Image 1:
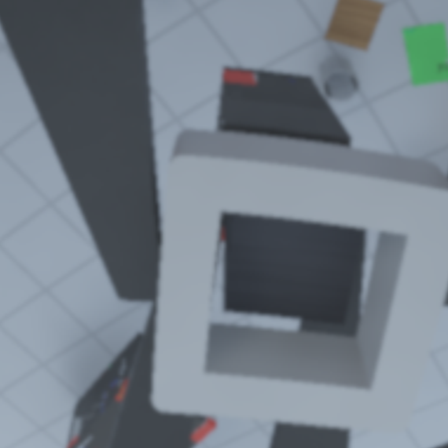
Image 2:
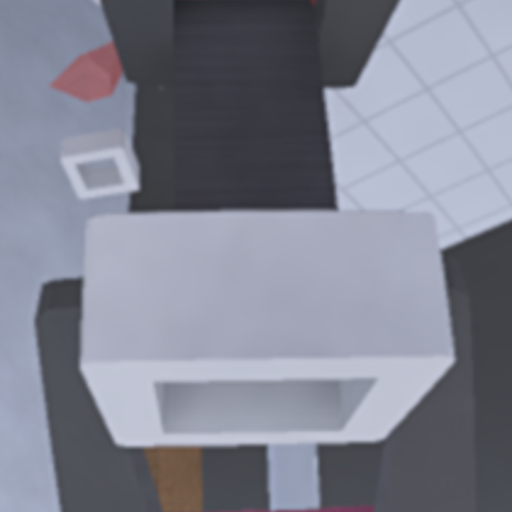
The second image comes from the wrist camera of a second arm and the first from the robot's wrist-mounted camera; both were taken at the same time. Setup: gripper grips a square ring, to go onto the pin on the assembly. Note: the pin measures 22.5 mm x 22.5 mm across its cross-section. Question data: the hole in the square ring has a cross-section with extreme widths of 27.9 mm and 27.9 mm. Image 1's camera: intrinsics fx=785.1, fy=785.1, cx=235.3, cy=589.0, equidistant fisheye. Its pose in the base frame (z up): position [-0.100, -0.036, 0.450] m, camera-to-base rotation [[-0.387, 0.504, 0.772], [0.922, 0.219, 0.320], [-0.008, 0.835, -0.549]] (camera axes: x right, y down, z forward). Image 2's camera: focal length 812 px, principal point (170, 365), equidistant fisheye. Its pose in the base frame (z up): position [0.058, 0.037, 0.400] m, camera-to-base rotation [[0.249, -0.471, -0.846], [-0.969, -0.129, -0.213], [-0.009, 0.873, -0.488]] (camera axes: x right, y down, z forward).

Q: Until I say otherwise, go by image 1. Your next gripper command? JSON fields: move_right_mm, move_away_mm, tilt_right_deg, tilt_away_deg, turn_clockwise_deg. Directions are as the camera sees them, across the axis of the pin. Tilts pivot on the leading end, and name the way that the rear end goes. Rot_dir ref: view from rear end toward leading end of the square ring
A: {"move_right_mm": -0.1, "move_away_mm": 0.4, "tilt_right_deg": 0, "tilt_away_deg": 0, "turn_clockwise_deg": 0}
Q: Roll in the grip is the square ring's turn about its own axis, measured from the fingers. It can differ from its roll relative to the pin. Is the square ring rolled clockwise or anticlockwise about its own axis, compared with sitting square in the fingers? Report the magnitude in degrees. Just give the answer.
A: 6° clockwise
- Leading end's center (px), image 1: (293, 260)
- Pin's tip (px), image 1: (292, 262)
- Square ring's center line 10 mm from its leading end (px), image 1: (297, 282)
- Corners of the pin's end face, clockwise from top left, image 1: (235, 195), (367, 211), (344, 325), (222, 311)
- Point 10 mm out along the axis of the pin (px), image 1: (297, 284)
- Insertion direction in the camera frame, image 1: [-0.01, -0.71, 0.70]
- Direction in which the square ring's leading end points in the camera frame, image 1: [-0.01, -0.71, 0.70]
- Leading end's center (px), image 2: (254, 282)
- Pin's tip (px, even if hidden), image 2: (254, 280)
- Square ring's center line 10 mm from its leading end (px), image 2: (257, 347)
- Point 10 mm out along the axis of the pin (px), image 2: (257, 345)
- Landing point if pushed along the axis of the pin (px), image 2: (254, 281)
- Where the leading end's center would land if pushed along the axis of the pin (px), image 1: (293, 259)
